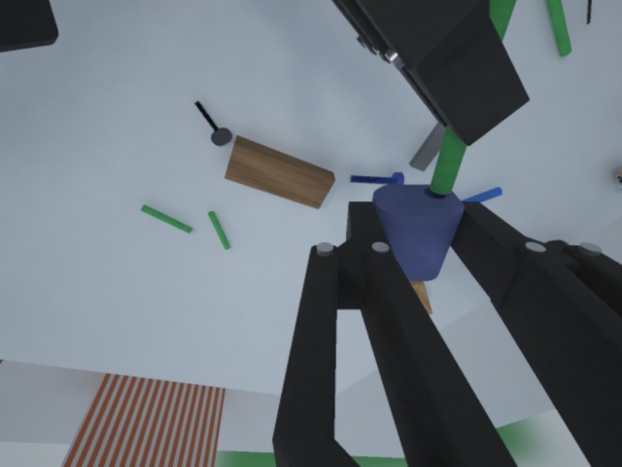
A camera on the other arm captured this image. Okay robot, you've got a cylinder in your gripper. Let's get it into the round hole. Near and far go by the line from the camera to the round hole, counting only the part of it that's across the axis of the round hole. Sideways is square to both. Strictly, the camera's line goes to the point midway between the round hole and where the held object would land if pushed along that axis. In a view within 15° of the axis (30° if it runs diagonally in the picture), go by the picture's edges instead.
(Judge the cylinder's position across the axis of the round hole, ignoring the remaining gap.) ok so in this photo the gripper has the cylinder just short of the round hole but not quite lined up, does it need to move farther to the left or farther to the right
farther to the left
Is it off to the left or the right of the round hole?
right
